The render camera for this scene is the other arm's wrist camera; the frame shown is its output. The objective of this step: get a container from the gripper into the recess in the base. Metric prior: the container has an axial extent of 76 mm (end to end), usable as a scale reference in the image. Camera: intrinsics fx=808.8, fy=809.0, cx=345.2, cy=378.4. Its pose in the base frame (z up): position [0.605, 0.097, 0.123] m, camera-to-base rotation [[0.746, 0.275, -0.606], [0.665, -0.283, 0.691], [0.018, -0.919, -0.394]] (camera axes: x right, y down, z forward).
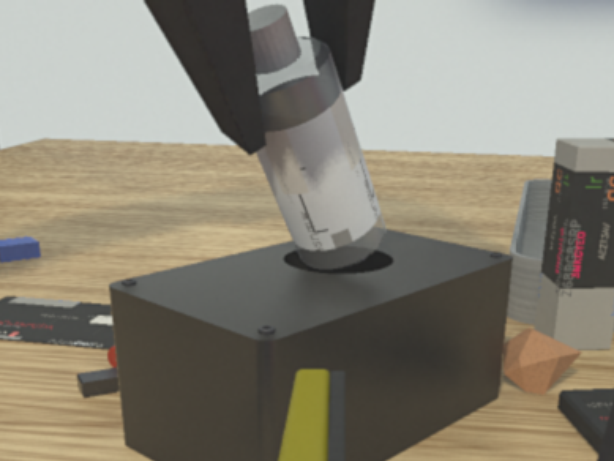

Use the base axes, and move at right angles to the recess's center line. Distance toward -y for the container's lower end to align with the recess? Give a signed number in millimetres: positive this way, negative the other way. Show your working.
Move to the right ≈ -1.6 mm, along [0.75, 0.67, 0.00]
Move away from the viewer ≈ 4.7 mm, along [-0.67, 0.75, 0.00]
y: -1.6 × 0.67 + 4.7 × 0.75 = 2.5 mm
Final answer: -2.5
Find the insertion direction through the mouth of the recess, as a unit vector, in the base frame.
[0.00, 0.00, -1.00]
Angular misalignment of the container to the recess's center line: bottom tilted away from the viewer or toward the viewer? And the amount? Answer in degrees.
Away, 22°
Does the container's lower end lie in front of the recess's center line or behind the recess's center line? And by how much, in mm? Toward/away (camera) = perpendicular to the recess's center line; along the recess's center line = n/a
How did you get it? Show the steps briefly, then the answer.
Bottom at [343, 243], recess at [338, 258]
Gap along the axis ≈ 6.3 mm
Pushed straight in, it lands at [343, 262]
Its miss has a component of 3.7 px toward the viewer
Scale that way ≈ 0.78 px/mm
Offset = 3.7 / 0.78 = 4.7 mm
Final answer: In front, 4.7 mm
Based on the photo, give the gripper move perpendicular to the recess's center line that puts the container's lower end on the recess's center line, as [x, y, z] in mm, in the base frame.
[-4.3, 2.5, 0.0]
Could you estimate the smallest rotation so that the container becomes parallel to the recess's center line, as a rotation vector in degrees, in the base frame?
[-28, -1, 0]
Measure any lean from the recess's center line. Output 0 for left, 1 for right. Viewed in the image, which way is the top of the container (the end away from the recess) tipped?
0
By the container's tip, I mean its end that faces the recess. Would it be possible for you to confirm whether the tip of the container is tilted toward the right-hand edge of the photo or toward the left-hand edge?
It is tilted toward the right-hand edge.
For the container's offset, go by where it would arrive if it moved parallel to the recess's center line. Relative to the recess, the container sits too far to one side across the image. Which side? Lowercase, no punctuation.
right
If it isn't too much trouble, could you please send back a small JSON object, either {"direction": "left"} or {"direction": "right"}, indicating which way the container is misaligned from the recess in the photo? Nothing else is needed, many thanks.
{"direction": "right"}
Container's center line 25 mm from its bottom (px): [320, 180]
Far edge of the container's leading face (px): [339, 222]
